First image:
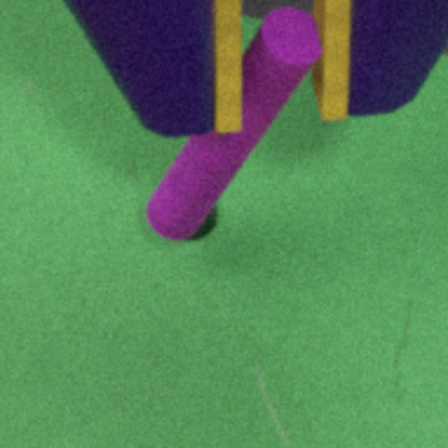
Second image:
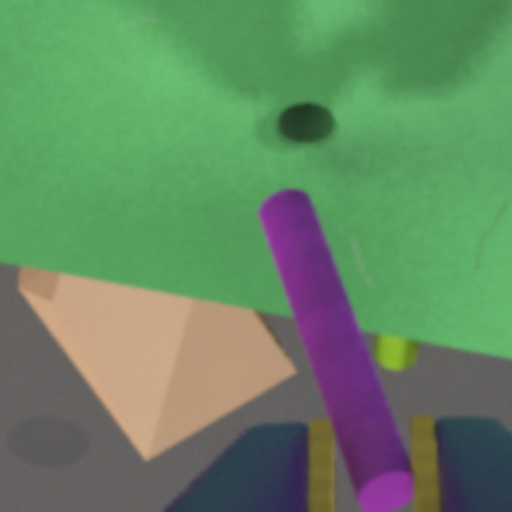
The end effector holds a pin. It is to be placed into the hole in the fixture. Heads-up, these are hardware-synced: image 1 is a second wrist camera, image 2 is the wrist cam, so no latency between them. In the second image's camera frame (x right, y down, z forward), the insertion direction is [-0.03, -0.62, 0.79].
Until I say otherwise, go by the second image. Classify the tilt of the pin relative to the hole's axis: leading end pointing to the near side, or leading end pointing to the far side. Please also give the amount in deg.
far side, 1°

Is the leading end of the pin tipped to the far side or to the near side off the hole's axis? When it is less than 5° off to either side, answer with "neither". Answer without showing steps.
neither

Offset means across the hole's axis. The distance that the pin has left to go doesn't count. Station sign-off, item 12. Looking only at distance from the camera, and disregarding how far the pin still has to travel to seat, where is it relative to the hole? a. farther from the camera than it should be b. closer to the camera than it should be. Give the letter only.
a

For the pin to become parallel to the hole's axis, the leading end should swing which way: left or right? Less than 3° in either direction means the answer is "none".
right

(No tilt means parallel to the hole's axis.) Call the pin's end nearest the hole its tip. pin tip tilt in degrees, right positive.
-15

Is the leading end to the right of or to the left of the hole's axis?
left

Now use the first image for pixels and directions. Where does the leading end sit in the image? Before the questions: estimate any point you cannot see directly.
(173, 214)

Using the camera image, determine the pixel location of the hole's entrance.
(189, 212)

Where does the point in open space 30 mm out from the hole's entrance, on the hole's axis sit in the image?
(205, 19)

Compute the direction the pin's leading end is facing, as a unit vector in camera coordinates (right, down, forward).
[-0.38, 0.52, 0.77]

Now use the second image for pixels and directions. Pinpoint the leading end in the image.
(285, 208)

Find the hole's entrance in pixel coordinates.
(306, 126)

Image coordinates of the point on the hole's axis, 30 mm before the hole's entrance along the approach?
(308, 456)

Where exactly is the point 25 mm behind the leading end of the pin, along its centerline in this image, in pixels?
(383, 477)

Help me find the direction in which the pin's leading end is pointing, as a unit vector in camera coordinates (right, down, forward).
[-0.29, -0.58, 0.76]

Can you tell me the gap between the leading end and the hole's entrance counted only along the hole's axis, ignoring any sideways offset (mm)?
6.0 mm

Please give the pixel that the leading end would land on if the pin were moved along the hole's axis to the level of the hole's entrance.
(285, 150)

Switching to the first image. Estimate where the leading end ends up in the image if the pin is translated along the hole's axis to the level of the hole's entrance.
(171, 246)
